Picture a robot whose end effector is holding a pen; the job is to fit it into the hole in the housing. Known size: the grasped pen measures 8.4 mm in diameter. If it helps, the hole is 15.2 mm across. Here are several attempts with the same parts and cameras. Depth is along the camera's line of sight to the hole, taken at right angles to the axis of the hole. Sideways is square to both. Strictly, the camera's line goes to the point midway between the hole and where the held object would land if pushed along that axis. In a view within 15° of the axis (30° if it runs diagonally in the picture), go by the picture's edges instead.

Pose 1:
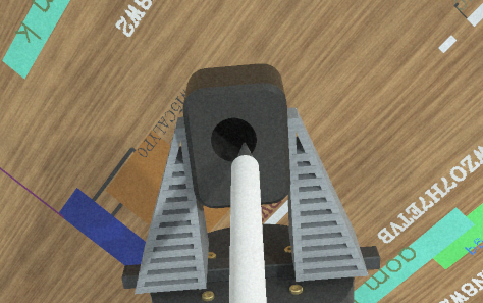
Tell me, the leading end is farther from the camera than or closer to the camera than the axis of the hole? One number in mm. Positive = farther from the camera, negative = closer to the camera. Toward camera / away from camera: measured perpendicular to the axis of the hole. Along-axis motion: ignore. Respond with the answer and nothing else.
0.1

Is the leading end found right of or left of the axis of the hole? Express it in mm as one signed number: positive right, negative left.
3.5

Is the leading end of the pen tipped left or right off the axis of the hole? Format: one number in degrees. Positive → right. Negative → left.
0.5

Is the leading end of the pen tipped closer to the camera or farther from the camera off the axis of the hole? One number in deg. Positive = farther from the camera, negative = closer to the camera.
-3.1

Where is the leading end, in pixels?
(244, 143)

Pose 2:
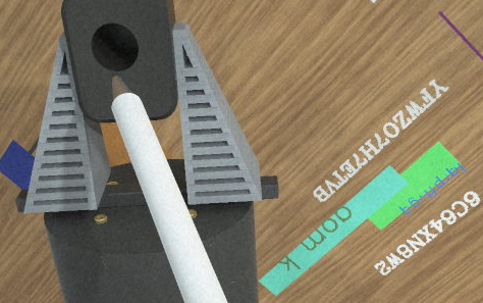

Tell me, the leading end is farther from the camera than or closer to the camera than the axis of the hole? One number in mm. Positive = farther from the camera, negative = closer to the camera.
-2.0

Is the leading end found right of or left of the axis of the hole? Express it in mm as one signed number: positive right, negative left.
2.8

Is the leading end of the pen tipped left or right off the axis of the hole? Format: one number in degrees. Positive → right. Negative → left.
-25.6

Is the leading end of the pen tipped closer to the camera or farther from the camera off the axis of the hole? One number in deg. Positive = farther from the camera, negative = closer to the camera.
-3.7

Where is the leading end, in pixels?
(112, 71)

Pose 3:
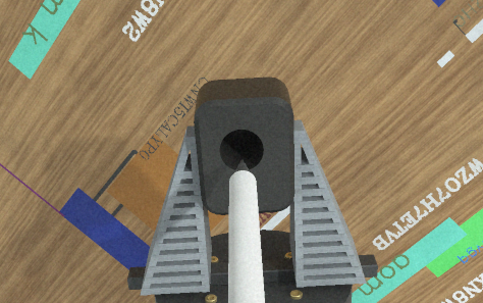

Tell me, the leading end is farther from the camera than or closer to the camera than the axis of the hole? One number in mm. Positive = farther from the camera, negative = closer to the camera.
0.0

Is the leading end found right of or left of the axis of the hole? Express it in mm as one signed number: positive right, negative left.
0.0

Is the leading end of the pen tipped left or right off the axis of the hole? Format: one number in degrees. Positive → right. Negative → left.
0.0

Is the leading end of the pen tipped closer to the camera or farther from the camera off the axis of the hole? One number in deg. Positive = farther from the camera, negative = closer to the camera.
0.0

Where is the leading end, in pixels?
(242, 160)

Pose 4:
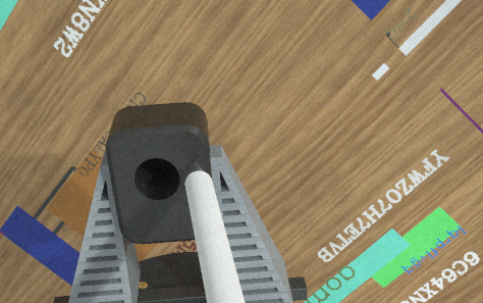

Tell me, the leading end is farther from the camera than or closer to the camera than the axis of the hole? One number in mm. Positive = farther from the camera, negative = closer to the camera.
-7.5

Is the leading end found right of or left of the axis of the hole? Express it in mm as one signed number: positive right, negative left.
11.7

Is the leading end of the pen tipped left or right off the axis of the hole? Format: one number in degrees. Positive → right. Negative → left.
-5.0

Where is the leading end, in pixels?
(193, 161)

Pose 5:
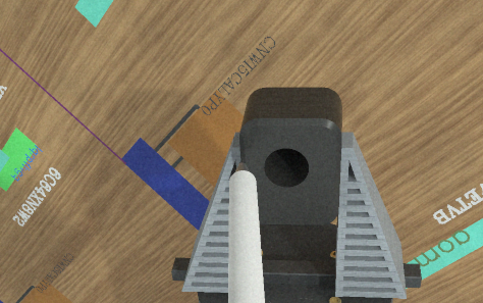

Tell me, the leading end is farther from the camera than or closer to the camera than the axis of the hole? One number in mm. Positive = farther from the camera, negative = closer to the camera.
-1.8

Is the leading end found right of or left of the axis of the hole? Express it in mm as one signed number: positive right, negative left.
-15.1

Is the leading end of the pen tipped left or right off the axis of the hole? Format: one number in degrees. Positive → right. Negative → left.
-6.1

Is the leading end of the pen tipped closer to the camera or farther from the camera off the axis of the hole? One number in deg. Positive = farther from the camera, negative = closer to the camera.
9.3

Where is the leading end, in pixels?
(242, 160)

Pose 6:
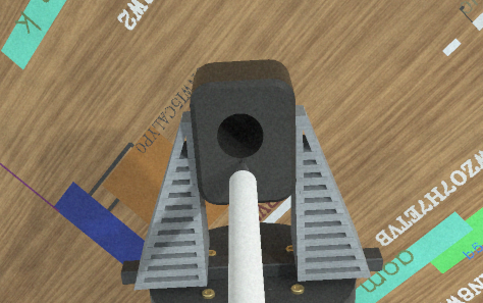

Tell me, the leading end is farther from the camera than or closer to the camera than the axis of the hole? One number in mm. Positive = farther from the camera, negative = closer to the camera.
8.5

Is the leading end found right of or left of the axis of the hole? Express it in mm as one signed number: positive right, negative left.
0.3

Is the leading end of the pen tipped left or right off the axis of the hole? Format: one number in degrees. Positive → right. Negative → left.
0.0

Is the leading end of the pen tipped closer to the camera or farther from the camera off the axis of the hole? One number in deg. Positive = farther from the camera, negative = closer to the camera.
0.0

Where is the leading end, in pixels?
(242, 160)

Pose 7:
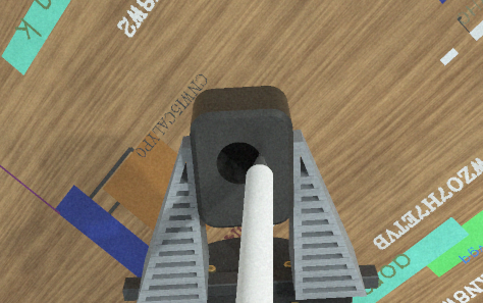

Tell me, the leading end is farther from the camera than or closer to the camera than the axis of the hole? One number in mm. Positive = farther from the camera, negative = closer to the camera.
-3.0

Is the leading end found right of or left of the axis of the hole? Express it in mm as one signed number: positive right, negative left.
7.2

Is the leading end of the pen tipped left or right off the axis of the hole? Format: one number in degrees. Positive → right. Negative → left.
3.0

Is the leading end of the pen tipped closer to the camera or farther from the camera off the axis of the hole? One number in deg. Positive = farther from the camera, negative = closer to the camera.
0.5

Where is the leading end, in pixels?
(260, 154)

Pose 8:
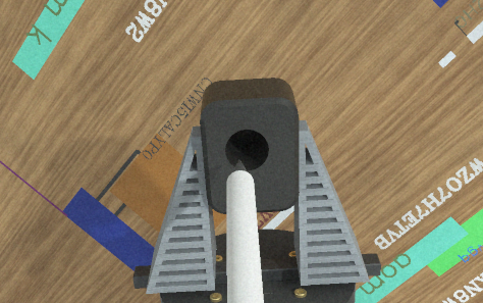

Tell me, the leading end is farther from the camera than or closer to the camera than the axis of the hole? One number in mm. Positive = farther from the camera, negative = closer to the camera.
-1.1

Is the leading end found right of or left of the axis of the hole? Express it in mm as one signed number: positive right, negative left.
-2.8

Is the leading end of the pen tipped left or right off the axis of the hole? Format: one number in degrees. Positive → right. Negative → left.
-0.3

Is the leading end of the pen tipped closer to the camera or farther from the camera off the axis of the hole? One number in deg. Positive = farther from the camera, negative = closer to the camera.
0.0

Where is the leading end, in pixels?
(239, 160)
